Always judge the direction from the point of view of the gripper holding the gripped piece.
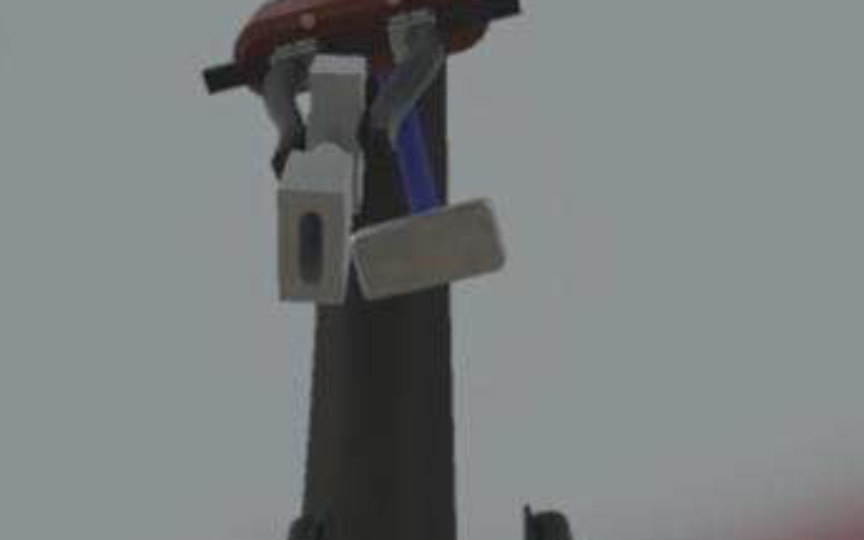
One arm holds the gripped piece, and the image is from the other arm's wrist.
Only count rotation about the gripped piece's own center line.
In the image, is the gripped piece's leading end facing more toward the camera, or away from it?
toward
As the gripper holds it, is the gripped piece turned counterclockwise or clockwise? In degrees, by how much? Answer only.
17.6° counterclockwise
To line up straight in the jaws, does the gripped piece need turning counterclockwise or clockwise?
clockwise
